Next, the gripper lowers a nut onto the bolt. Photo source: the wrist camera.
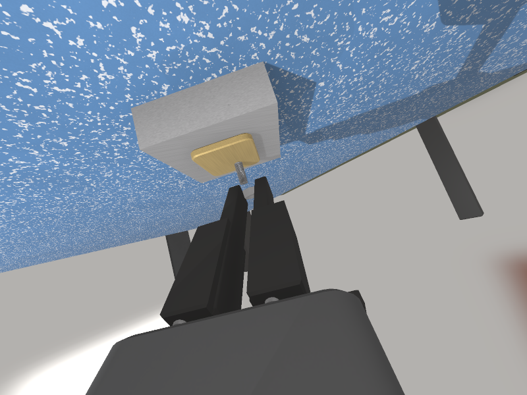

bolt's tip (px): (244, 183)
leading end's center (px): (250, 189)
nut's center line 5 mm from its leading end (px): (251, 194)
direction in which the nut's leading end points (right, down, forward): [-0.33, -0.92, 0.23]
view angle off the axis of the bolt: 75°
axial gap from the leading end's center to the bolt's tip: 9 mm
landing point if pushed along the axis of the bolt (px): (247, 179)

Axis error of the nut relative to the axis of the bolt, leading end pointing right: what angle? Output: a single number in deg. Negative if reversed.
-2

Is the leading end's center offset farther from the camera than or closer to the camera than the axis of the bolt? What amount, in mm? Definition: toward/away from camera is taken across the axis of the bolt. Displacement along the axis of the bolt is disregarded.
Unclear from this view: somewhere between 15 mm closer and 1 mm farther. I'd look again from closer, or from another side.

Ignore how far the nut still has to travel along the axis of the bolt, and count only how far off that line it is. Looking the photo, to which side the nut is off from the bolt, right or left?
Right
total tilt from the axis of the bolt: 4°
